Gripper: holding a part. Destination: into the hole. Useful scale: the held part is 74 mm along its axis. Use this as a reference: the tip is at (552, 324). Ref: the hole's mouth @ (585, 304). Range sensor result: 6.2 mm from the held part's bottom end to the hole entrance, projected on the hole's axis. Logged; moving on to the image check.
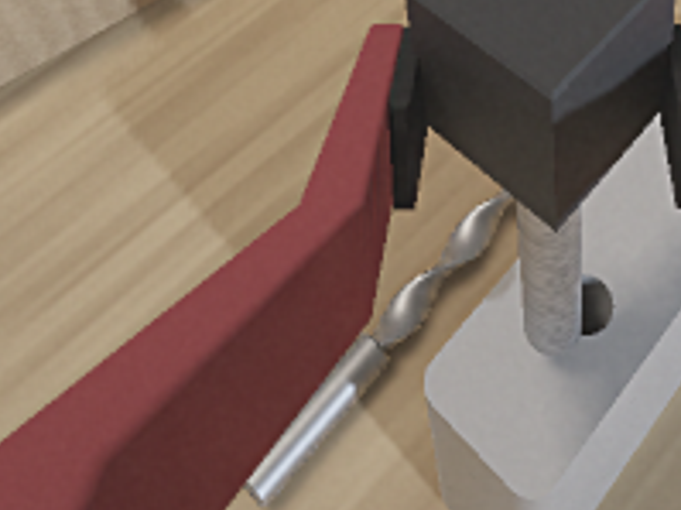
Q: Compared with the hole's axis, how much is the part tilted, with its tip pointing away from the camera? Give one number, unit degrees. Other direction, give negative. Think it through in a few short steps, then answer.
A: If it were straight, the part would be seen about 20° from end-on
It's seen about 25° from end-on
Its rear end leans 25 - 20 = 5° away from the camera, so its tip points towards the camera
Answer: -5
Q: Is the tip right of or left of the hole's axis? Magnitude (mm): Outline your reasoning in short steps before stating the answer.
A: Tip at (552, 324), hole at (585, 304)
Gap along the axis ≈ 6.2 mm
Pushed straight in, it lands at (551, 341)
Its miss has a component of 30.1 px left
Scale that way ≈ 6.83 px/mm
Offset = 30.1 / 6.83 = 4.4 mm
Answer: 4.4 mm left
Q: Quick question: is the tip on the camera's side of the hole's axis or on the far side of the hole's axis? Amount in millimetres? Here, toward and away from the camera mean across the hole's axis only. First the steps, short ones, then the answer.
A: Tip at (552, 324), hole at (585, 304)
Gap along the axis ≈ 6.2 mm
Pushed straight in, it lands at (551, 341)
Its miss has a component of 40.5 px towards the camera
Scale that way ≈ 7.37 px/mm
Offset = 40.5 / 7.37 = 5.5 mm
Answer: 5.5 mm to the camera's side
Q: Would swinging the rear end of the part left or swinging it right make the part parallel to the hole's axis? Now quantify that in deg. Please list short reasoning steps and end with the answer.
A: Tip at (552, 324)
50 mm back along its center line: (545, 115)
If it were straight, that would be at (561, 151)
The difference has a component of 19.7 px left
At about 8.83 px/mm, that's 19.7 / 8.83 = 2.2 mm
Its rear end leans asin(2.2 / 50) = 3° that way, so its tip points right
Answer: 3° right
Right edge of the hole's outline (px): (613, 308)
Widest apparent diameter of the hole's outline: 61 px
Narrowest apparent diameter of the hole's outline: 56 px
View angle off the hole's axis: 21°
